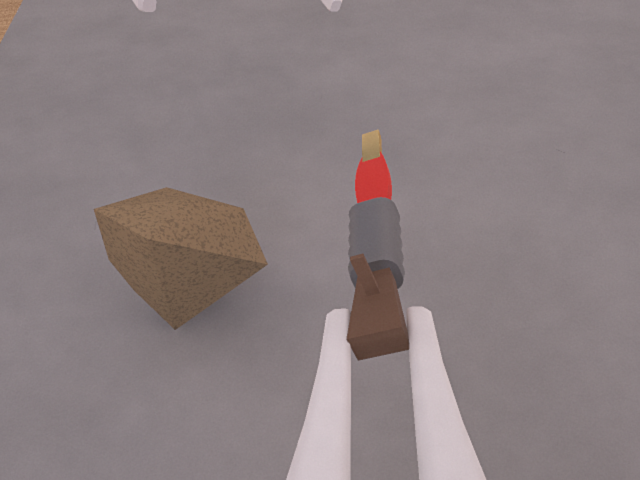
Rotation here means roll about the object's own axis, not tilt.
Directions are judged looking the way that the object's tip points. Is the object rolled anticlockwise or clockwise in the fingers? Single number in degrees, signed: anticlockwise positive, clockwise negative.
16.5
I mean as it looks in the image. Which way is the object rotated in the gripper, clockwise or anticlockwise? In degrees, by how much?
anticlockwise, 16.5°
